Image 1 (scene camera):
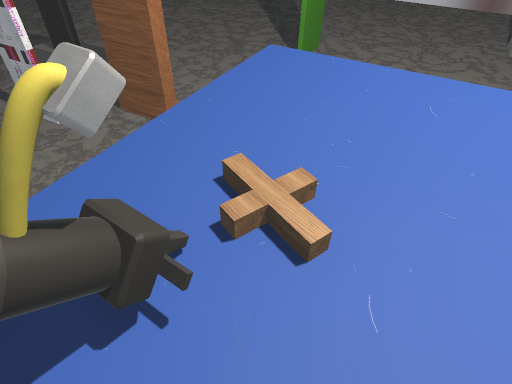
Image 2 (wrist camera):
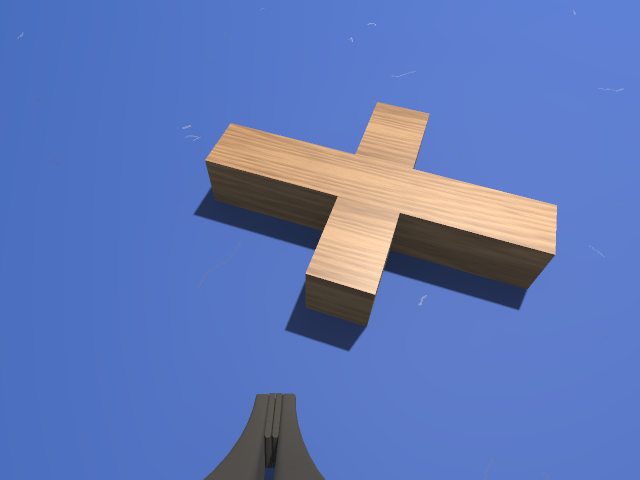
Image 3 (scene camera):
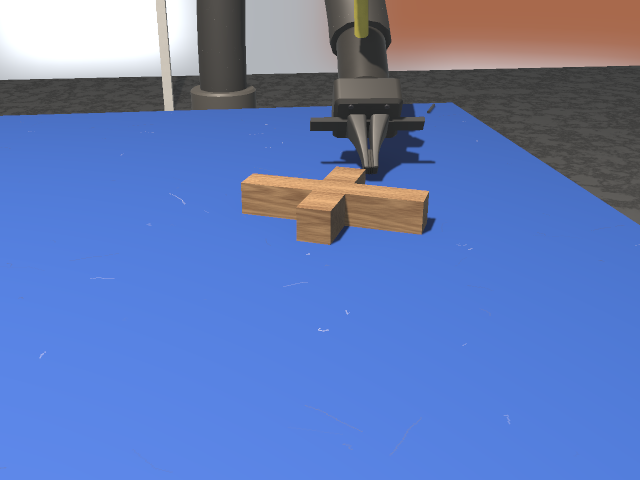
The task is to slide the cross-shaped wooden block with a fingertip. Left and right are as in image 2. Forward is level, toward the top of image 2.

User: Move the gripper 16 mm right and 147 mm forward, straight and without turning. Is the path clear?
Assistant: No.

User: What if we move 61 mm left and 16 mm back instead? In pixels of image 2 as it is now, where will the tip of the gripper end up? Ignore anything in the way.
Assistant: [78, 457]

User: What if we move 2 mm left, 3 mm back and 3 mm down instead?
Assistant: [271, 418]

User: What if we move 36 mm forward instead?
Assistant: [281, 311]

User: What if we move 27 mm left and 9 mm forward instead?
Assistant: [200, 378]
